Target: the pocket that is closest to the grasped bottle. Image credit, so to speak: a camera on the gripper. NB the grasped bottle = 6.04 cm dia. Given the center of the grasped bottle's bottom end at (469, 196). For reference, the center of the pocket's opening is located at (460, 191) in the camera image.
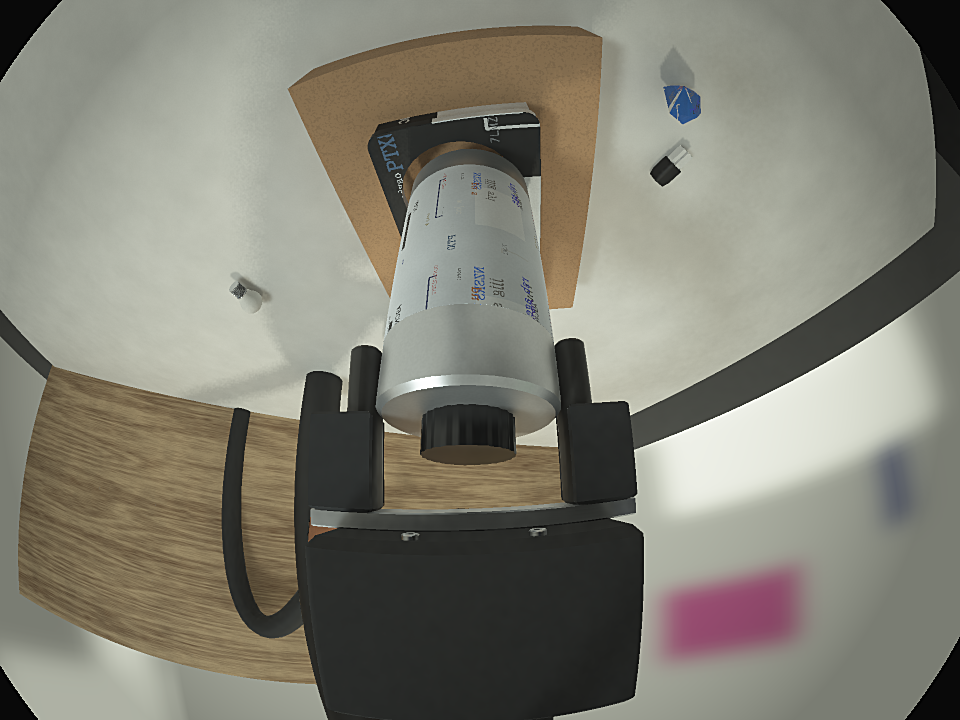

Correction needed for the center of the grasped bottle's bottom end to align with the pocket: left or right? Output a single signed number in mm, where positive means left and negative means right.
5.0
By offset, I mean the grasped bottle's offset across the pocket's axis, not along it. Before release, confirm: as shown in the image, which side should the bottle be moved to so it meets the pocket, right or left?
Left
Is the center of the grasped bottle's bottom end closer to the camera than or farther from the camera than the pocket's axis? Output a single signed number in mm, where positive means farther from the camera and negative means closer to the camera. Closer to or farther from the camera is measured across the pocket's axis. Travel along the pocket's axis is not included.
-0.6
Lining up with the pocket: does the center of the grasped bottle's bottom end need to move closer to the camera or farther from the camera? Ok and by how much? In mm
farther, 0.6 mm
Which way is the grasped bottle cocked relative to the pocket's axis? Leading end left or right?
right
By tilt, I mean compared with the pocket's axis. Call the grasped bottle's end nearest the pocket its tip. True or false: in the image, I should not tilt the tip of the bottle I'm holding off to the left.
False
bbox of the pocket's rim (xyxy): [402, 141, 517, 234]
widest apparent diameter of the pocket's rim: 116 px
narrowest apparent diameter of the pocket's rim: 92 px
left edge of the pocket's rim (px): (402, 196)
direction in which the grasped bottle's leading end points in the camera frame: [0.00, -0.90, 0.44]
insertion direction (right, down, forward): [-0.03, -0.90, 0.44]
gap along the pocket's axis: 6.0 mm
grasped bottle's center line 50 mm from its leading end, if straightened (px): (473, 262)
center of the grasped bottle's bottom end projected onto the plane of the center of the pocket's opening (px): (469, 190)
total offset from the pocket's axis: 5.0 mm
